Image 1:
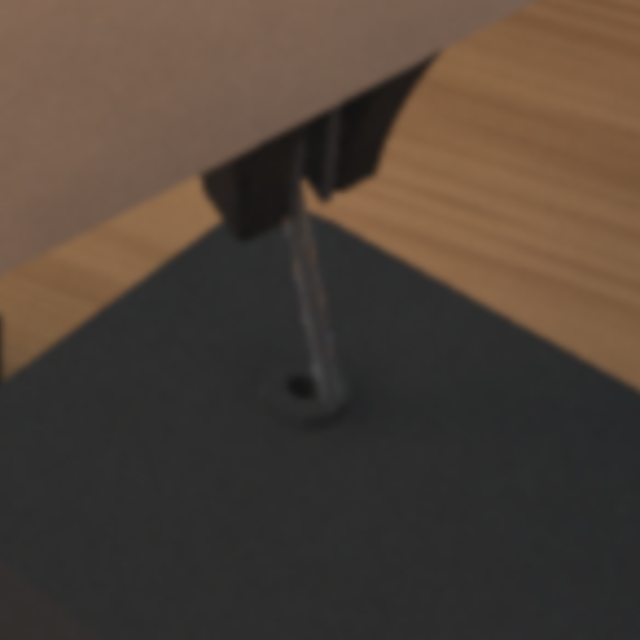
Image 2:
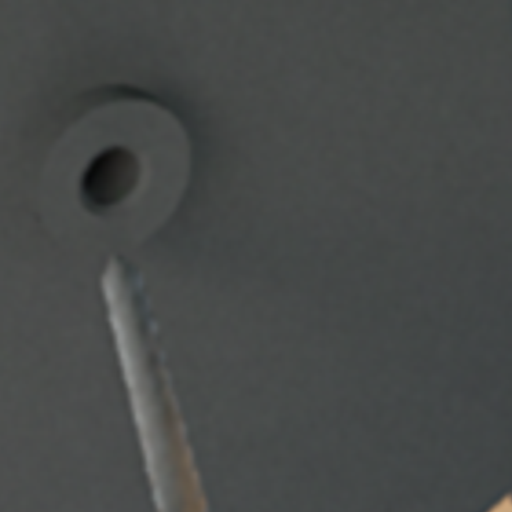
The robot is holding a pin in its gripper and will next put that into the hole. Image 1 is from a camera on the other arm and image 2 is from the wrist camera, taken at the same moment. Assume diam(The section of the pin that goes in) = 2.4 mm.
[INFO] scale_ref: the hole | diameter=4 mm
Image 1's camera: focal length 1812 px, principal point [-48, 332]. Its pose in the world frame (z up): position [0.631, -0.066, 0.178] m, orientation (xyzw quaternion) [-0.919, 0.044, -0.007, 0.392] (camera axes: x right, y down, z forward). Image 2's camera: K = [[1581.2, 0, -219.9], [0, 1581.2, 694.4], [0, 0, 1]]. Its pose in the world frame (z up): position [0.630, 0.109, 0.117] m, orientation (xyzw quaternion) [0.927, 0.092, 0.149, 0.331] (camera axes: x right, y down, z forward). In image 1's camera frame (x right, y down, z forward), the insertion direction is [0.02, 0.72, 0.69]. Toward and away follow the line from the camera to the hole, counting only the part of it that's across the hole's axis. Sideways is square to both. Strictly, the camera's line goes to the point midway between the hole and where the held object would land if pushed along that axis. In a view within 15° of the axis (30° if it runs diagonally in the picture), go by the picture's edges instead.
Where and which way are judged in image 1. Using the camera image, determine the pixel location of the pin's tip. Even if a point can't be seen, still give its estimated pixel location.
[333, 411]
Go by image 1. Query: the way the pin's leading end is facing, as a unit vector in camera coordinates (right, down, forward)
[0.27, 0.64, 0.72]
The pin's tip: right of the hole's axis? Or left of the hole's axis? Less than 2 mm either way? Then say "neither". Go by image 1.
right
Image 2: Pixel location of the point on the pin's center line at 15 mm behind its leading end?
[144, 364]
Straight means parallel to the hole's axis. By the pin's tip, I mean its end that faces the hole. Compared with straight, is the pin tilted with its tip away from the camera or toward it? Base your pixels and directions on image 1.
It's tilted with its tip away from the camera.
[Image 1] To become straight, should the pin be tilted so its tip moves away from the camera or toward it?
It should be tilted so its tip moves toward the camera.
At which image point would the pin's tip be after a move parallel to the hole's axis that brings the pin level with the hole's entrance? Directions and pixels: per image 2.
[114, 254]
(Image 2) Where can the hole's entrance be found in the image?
[114, 180]
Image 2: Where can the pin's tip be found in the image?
[115, 255]
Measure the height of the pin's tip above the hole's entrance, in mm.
0
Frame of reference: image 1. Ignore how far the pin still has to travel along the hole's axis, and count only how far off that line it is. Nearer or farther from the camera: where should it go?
farther
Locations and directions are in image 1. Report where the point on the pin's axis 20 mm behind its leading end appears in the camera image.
[312, 299]
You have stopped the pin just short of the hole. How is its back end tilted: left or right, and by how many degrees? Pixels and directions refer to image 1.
Left, 12°
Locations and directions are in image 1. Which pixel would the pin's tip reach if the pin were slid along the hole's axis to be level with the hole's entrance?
[333, 412]
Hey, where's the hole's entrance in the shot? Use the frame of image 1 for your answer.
[305, 384]
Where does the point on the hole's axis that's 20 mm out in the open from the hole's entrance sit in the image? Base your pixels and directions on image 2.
[247, 323]
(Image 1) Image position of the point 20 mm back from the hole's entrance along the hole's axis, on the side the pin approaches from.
[325, 257]
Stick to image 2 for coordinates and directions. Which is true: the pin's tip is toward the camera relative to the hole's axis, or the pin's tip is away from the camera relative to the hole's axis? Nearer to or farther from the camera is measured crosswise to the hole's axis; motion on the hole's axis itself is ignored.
away
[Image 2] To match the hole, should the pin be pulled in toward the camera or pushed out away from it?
Pulled in
